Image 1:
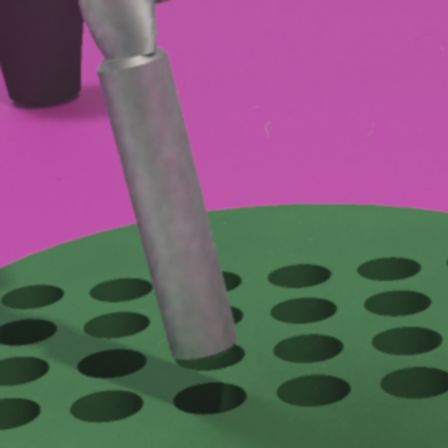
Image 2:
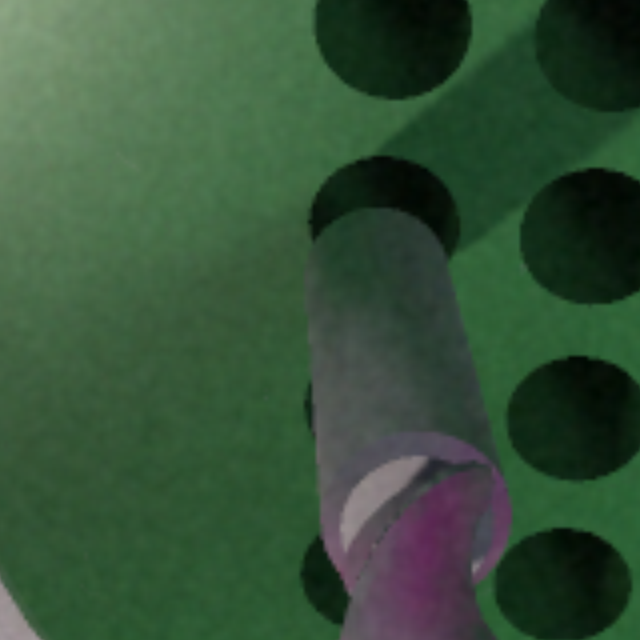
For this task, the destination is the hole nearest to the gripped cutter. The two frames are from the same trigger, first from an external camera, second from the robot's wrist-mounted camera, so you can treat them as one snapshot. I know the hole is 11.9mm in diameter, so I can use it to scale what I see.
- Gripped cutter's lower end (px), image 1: (206, 352)
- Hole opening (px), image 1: (210, 398)
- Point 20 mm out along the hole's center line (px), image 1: (199, 280)
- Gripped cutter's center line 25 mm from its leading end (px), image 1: (167, 199)
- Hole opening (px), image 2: (384, 225)
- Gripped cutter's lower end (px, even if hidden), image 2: (375, 272)
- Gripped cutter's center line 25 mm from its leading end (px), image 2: (395, 389)
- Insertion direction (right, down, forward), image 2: [0.01, -0.49, 0.87]
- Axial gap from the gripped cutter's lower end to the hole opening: 8.1 mm
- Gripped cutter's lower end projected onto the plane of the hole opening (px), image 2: (380, 226)
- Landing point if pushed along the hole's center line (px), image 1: (210, 398)
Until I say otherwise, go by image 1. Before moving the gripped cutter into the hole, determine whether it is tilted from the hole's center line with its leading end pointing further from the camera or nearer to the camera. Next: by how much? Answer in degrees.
Nearer, 6°
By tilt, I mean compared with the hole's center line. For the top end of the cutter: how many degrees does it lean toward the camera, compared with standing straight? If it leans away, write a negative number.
-6°
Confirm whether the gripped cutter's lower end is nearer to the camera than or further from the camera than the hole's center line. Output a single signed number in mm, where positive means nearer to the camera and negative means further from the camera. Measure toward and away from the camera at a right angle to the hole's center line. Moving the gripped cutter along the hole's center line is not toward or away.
0.3
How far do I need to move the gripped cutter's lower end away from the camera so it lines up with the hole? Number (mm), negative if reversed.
0.3
